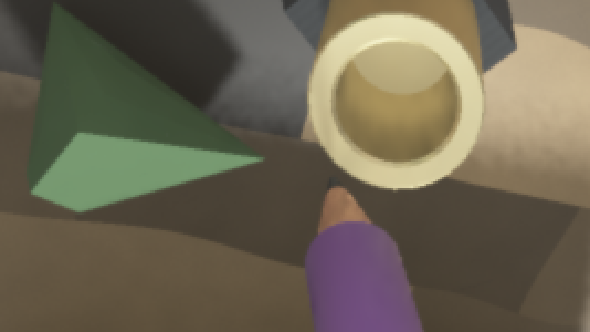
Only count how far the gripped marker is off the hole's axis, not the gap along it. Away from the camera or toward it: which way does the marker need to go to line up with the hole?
toward
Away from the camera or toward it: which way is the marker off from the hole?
away
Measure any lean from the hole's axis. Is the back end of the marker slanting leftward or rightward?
It slants rightward.
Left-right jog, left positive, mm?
-9 mm
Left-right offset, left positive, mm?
9 mm
